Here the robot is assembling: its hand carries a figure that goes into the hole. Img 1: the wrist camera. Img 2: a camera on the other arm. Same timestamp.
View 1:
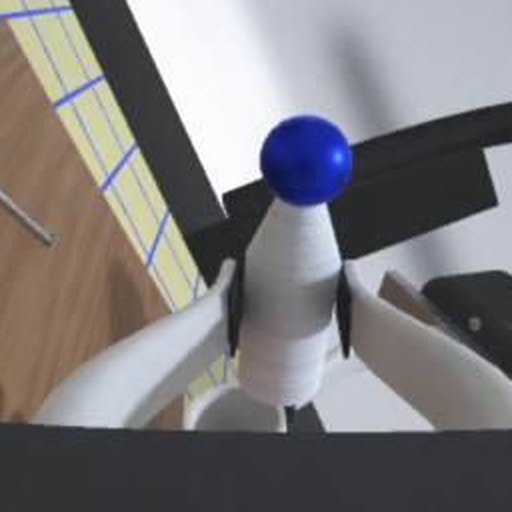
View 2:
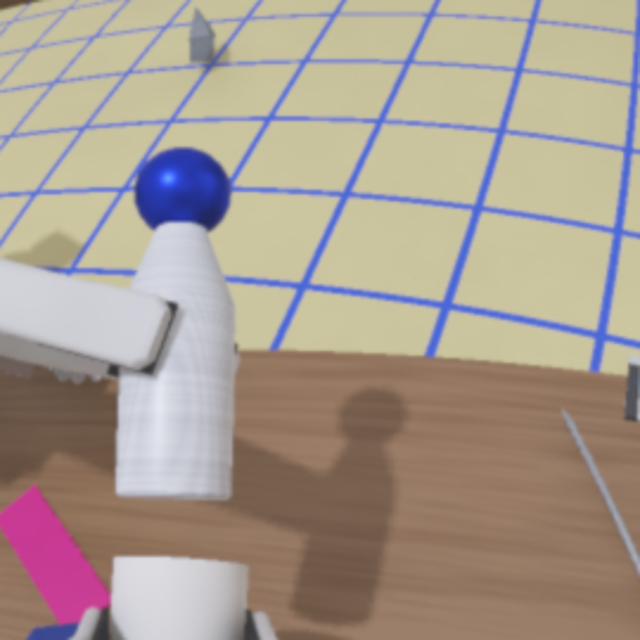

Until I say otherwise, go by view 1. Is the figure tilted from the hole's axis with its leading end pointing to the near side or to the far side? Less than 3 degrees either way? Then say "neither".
neither
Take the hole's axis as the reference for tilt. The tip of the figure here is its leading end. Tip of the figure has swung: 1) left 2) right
1
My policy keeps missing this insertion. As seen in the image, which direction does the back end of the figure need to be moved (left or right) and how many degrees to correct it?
Left, 6 degrees
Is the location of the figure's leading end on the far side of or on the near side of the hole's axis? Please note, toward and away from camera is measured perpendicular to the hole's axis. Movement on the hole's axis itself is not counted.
Far side
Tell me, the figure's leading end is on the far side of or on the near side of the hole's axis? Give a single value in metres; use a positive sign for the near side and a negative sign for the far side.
-0.0033
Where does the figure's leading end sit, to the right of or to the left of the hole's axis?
Right
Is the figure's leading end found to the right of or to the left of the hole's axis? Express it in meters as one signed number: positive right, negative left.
0.0118
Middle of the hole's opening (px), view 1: (234, 418)
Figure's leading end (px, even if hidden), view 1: (278, 377)
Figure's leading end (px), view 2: (173, 497)
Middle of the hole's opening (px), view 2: (181, 562)
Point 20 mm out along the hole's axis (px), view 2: (187, 463)
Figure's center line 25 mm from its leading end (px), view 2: (177, 366)
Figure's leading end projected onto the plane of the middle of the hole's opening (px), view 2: (169, 557)
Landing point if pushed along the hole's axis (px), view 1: (278, 407)
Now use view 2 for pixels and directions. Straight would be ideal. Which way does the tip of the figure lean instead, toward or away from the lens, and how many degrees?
Away from the lens, 6°
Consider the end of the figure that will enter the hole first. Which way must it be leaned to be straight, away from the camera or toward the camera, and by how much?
Toward the camera, 6°
